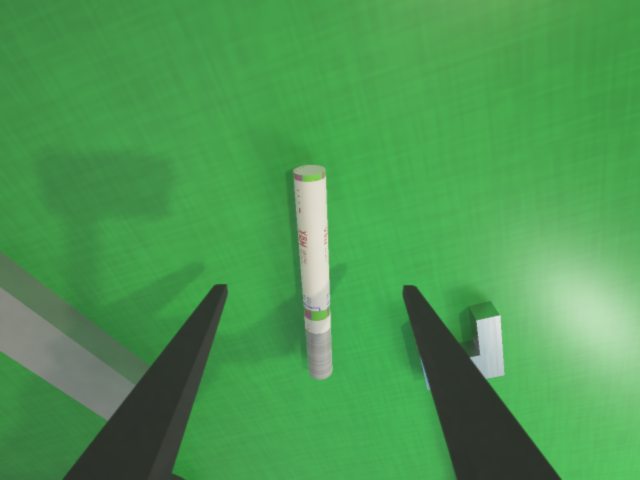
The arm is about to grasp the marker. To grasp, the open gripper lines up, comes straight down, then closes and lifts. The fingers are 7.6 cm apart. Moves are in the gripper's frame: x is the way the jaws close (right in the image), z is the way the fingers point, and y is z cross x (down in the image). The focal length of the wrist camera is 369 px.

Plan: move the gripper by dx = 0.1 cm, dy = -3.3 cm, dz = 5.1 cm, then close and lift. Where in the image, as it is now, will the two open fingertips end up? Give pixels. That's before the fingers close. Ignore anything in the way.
(244, 174) and (392, 176)

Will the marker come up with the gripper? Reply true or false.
true

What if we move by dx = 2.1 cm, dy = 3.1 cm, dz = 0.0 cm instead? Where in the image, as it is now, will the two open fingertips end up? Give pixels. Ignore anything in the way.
(279, 341) and (439, 342)

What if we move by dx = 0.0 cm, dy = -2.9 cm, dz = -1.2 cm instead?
(212, 244) and (418, 246)
